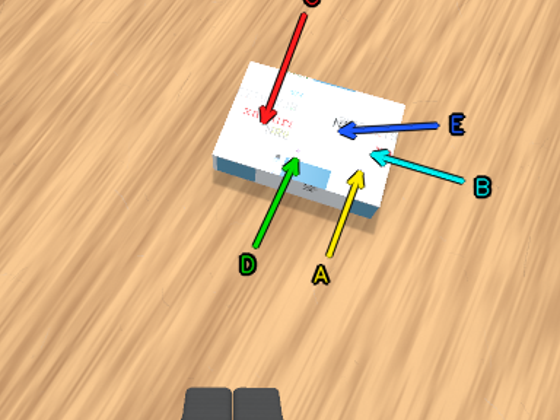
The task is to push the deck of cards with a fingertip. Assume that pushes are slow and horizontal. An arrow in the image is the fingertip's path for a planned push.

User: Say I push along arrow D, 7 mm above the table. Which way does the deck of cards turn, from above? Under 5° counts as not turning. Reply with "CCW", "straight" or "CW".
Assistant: straight
